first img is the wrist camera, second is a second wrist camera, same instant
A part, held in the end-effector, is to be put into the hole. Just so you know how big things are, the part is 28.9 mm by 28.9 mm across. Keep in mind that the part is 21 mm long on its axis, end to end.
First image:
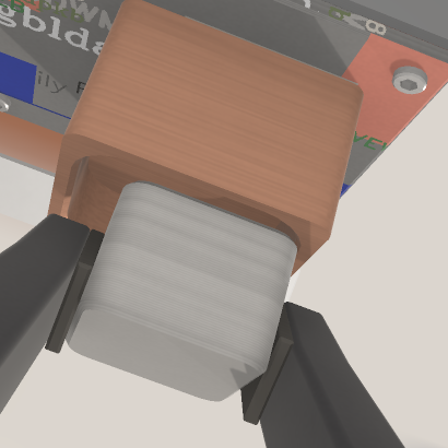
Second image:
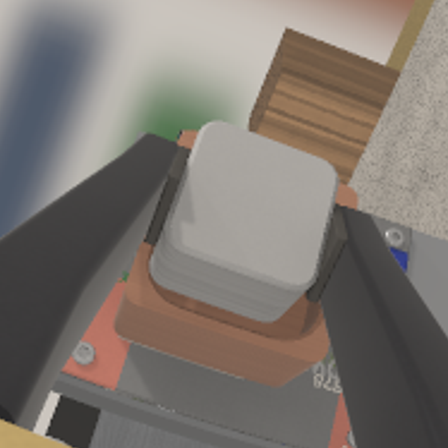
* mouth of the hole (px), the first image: (173, 233)
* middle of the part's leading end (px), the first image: (197, 237)
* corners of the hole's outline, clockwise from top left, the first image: (82, 146), (309, 231), (244, 301), (61, 234)
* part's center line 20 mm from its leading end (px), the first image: (160, 350)
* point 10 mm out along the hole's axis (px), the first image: (154, 286)
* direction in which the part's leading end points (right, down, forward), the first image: [0.28, -0.83, 0.49]
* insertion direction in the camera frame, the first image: [0.28, -0.82, 0.49]
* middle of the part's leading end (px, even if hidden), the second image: (230, 244)
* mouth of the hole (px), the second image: (250, 241)
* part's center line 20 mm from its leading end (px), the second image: (255, 204)
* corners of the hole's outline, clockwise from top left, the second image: (193, 142), (345, 197), (313, 347), (141, 290)
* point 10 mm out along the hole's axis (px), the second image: (263, 222)
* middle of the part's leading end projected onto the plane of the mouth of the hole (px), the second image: (230, 245)
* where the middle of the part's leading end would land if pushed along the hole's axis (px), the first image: (197, 236)
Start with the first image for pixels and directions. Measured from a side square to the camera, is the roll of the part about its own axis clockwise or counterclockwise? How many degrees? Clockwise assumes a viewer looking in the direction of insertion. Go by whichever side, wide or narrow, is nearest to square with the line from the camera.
clockwise, 7°
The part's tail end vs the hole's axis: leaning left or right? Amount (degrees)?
0°
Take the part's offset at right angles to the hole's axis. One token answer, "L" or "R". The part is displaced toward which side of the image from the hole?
R
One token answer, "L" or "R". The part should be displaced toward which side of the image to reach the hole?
L
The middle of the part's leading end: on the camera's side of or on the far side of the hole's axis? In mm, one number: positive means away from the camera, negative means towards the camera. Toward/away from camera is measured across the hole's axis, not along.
-2
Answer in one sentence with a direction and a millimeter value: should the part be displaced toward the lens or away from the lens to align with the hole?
It should be displaced 2 mm away from the lens.
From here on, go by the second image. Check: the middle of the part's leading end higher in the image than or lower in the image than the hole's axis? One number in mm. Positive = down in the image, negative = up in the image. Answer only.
1
